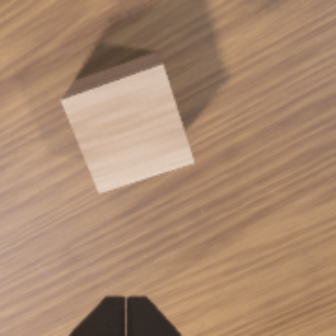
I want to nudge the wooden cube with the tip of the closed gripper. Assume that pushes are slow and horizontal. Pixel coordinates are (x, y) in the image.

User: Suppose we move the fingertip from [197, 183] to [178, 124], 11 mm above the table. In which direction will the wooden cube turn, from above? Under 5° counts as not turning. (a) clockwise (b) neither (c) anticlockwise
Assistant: c
